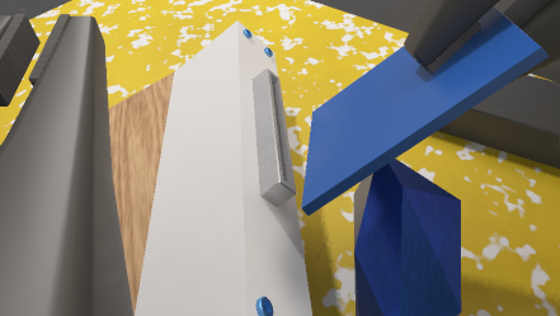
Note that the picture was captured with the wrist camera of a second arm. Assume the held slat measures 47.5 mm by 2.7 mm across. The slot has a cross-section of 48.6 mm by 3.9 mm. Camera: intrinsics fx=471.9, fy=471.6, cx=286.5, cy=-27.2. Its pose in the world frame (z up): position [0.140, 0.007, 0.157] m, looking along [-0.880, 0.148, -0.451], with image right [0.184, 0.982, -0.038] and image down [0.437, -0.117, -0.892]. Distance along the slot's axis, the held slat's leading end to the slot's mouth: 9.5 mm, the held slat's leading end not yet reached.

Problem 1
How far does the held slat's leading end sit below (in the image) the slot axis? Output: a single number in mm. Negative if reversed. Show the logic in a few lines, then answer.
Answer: Leading end at [310, 155], slot at [280, 122]
Gap along the axis ≈ 9.5 mm
Pushed straight in, it lands at [285, 172]
Its miss has a component of 44.4 px toward the bottom of the picture
Scale that way ≈ 3.3 px/mm
Offset = 44.4 / 3.3 = 13.5 mm
=> 13.5

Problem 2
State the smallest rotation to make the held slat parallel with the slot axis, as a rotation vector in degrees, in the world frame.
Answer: [0, 0, 0]

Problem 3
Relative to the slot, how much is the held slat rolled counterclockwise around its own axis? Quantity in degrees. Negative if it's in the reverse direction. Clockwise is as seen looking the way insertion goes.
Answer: -19

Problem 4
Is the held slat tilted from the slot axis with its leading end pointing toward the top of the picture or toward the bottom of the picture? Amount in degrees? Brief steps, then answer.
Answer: Leading end at [310, 155]
50 mm back along its center line: [452, 56]
If it were straight, that would be at [452, 56]
The difference has a component of 0.0 px toward the top of the picture
At about 3.94 px/mm, that's 0.0 / 3.94 = 0.0 mm
Its rear end leans asin(0.0 / 50) = 0° that way
=> 0°

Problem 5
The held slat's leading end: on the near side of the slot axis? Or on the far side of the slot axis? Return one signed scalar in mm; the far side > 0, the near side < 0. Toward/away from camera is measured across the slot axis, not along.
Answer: -16.3

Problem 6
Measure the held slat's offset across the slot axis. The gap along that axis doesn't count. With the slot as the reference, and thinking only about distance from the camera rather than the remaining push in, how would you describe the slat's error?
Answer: Closer to the camera than the target

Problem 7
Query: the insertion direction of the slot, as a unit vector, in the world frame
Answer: [-0.06, -0.78, -0.62]

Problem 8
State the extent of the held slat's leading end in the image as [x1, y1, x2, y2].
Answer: [300, 112, 317, 216]

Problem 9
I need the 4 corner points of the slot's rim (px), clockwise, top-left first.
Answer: [270, 73], [277, 78], [292, 185], [283, 179]

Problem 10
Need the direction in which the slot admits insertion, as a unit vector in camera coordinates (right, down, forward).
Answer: [-0.75, 0.62, 0.22]

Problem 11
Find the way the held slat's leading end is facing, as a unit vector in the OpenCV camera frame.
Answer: [-0.75, 0.62, 0.22]

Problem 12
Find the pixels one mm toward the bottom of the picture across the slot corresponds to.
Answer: 3.1
